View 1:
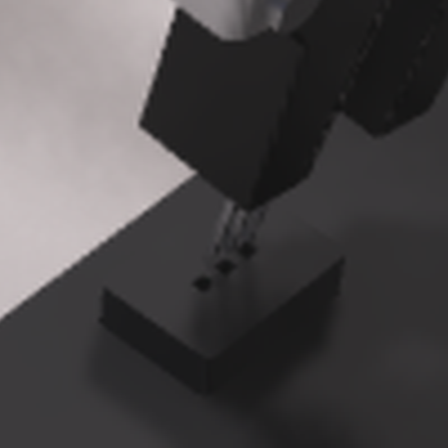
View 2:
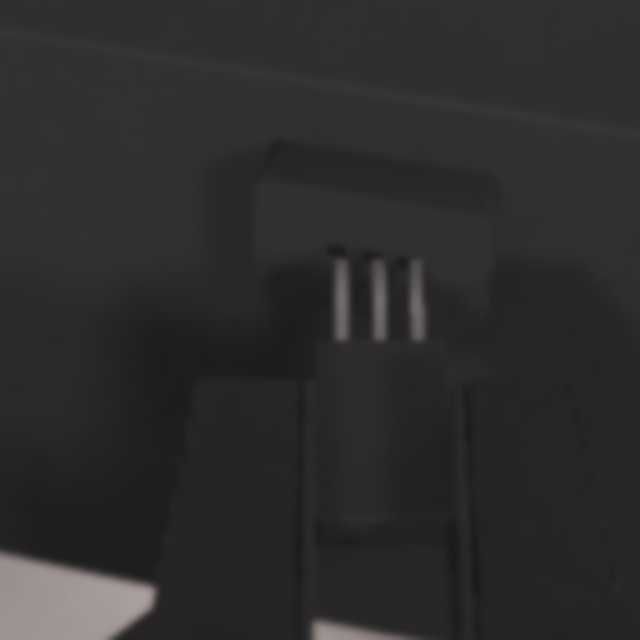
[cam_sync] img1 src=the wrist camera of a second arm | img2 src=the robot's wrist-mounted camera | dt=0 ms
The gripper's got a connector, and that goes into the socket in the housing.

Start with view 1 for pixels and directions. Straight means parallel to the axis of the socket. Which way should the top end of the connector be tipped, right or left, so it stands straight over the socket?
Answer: It should be tipped left.

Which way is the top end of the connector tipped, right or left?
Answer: It's tipped right.

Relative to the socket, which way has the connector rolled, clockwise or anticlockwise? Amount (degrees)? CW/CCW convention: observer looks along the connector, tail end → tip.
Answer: 1° anticlockwise

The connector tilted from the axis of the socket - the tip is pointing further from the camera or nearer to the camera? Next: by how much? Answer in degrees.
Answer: 6° nearer

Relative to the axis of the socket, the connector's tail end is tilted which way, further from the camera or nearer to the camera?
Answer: Further

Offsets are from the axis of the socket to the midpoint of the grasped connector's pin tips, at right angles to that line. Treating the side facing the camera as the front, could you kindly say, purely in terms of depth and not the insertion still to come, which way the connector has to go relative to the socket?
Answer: Toward the front
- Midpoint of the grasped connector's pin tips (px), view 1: (226, 250)
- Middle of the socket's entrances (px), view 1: (224, 266)
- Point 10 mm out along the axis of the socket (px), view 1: (236, 174)
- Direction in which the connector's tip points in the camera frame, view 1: [-0.26, 0.68, 0.69]
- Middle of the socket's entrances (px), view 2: (370, 258)
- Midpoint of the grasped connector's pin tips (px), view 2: (378, 263)
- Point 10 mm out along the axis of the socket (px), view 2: (338, 359)
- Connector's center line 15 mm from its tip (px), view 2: (382, 443)
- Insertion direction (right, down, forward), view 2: [0.22, -0.60, 0.77]
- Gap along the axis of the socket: 1 mm
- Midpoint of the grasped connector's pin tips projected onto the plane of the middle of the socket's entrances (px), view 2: (381, 254)
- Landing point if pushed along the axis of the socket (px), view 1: (225, 257)

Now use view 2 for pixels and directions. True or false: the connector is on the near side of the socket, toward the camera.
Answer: True
